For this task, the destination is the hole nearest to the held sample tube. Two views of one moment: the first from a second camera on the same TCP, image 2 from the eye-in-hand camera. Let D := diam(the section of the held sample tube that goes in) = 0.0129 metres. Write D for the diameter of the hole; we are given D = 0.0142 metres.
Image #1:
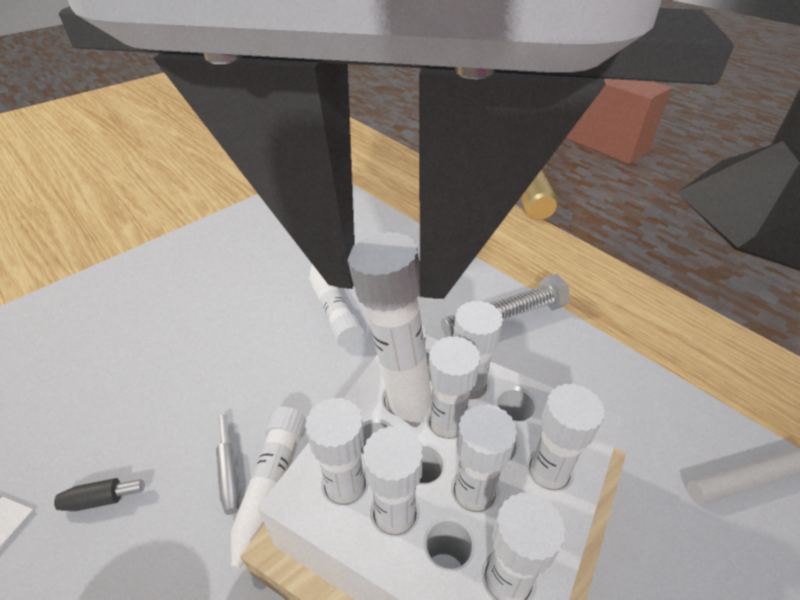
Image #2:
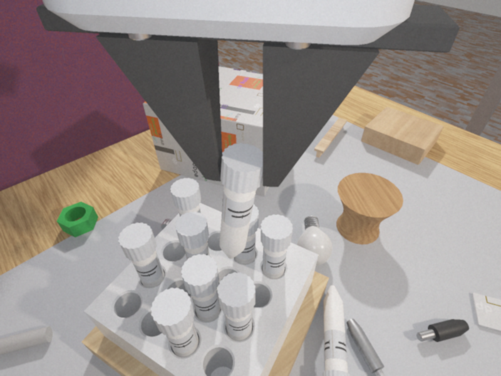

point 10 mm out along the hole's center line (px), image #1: (423,447)
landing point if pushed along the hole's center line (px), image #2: (232,279)
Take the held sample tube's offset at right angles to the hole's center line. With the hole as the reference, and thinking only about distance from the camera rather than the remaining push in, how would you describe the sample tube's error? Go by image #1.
Further from the camera than the target
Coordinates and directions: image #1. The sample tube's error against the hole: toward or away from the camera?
Away
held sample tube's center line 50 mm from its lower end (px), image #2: (239,189)
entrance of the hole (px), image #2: (227,278)
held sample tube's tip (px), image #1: (415,423)
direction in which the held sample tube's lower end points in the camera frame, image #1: [0.13, 0.74, 0.66]
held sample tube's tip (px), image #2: (230,256)
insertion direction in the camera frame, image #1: [0.01, 0.73, 0.69]
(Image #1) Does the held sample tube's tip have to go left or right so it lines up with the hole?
right
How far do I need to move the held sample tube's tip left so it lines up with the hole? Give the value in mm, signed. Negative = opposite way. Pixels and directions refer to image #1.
-3.1
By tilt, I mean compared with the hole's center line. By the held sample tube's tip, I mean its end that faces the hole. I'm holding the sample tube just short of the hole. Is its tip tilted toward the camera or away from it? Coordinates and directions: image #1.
Toward the camera.
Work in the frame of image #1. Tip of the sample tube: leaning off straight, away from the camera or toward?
Toward
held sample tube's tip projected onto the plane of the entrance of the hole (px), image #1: (414,460)
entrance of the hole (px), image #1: (423,462)
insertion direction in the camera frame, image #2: [0.01, 0.73, 0.69]
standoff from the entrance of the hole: 23.7 mm
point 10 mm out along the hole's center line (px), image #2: (226,269)
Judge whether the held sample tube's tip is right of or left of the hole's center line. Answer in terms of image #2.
right
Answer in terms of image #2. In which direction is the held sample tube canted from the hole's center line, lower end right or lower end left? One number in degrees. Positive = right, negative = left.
-7
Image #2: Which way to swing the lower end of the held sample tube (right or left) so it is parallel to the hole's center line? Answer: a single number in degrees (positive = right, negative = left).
7
